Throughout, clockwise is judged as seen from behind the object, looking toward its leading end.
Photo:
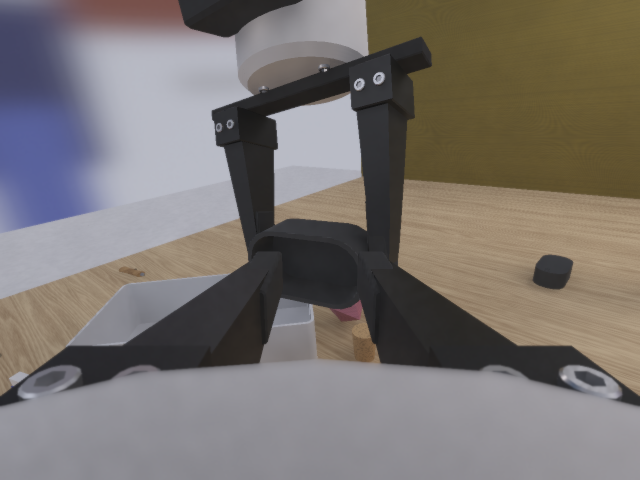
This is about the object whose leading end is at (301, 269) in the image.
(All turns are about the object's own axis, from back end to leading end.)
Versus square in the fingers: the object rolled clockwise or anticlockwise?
Anticlockwise
